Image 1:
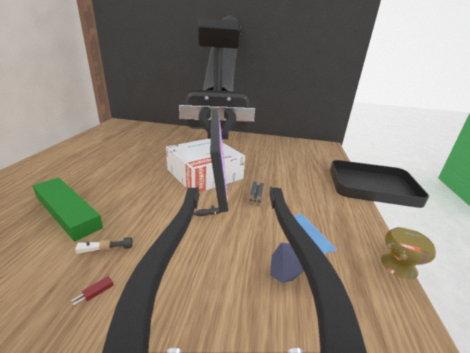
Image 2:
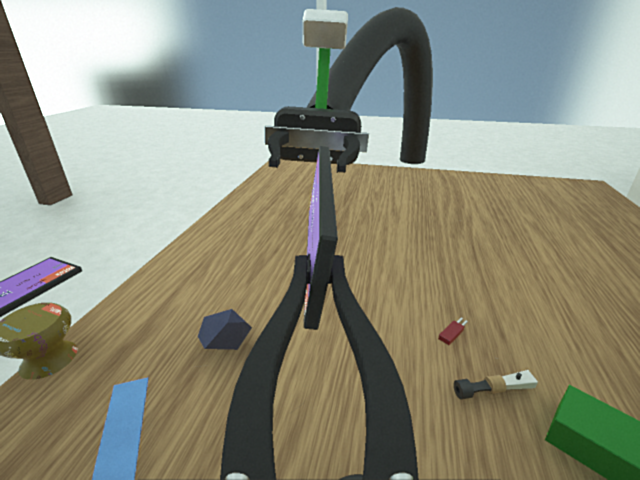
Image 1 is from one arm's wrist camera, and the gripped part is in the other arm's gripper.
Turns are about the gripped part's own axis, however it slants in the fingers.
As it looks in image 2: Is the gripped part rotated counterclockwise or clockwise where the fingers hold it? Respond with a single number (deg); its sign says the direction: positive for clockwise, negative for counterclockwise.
9

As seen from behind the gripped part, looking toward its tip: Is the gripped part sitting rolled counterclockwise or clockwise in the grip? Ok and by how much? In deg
9° clockwise

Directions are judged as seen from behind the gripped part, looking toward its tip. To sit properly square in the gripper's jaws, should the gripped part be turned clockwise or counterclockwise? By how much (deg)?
9° counterclockwise

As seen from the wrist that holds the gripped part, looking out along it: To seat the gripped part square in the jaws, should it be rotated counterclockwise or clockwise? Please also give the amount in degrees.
9° counterclockwise
